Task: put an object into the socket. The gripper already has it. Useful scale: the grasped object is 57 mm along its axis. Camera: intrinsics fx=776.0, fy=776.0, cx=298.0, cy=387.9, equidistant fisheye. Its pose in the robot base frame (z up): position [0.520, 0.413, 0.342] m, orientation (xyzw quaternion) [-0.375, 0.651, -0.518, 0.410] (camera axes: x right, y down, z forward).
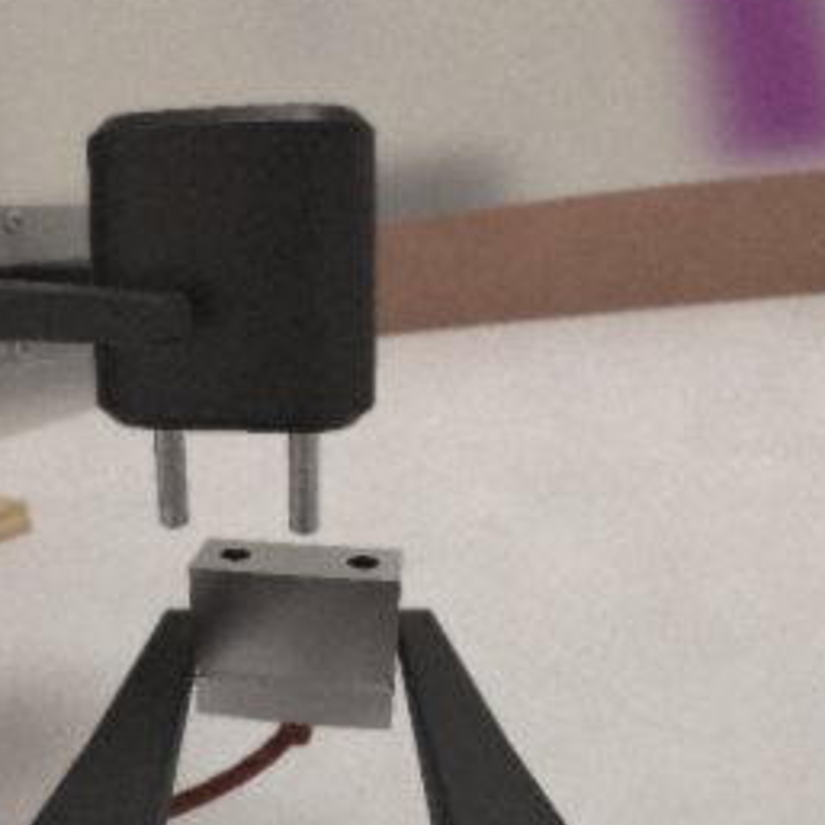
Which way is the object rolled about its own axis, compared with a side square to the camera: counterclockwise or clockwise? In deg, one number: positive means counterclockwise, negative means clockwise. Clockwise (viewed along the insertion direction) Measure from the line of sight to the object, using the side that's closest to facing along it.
-12
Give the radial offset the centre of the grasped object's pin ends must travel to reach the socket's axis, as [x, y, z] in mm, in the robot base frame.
[-1.7, -8.5, -1.2]
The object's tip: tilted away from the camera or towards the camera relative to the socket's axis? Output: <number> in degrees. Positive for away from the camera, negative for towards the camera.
0
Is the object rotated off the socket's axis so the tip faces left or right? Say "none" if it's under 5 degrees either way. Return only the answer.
none
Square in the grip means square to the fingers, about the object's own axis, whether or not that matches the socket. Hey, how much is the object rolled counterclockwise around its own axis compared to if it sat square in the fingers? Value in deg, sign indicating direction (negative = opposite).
+27
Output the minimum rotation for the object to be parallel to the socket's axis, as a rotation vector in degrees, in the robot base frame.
[1, 0, 0]
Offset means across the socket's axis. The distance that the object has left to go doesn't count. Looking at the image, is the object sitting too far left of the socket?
Yes
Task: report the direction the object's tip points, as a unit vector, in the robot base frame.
[0.12, 0.10, -0.99]
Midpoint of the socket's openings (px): [298, 558]
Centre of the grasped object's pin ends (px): [238, 528]
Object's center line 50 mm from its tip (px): [229, 167]
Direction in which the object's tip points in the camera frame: [0.01, 0.98, 0.20]
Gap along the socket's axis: 0.0055 m
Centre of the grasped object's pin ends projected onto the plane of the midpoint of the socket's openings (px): [239, 563]
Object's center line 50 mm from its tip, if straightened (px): [235, 167]
